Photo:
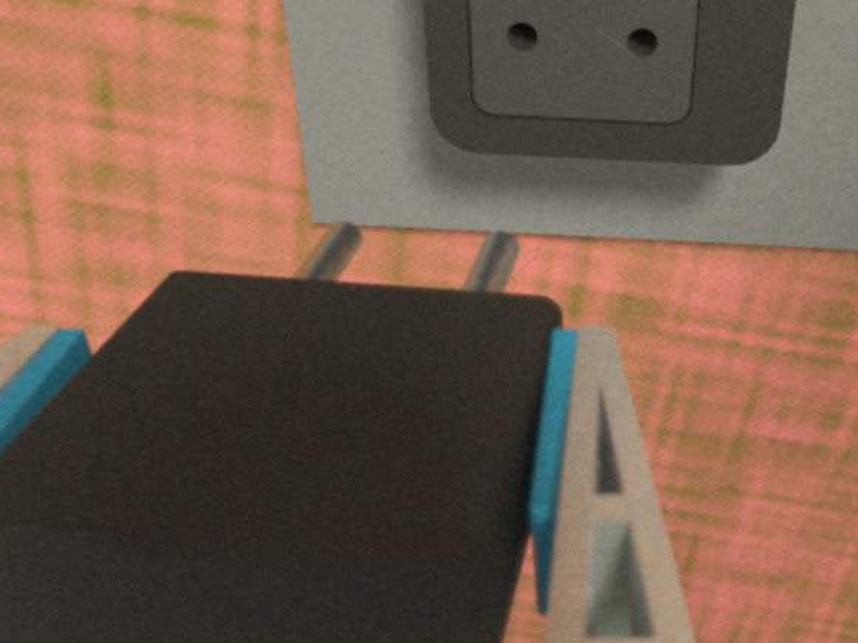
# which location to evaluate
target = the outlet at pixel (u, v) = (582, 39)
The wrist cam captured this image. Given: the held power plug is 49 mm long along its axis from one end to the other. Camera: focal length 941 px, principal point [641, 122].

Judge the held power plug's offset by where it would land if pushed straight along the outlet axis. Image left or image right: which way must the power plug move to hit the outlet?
Image right
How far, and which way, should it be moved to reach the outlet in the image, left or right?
12.1 mm right
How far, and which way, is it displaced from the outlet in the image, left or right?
12.1 mm left
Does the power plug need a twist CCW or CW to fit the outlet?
It needs a 2° twist CW.
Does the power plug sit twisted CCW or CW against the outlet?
It sits twisted 2° CCW.
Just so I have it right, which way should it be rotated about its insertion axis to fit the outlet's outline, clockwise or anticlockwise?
Clockwise
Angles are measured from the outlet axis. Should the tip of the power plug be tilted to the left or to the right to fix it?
The tip should be tilted to the left.
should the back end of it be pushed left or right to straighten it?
right
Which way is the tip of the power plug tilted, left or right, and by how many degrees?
Right, 5 degrees
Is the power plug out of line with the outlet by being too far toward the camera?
No
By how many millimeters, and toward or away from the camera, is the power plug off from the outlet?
11.8 mm away from the camera.
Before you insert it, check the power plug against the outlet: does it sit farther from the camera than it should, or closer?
Farther
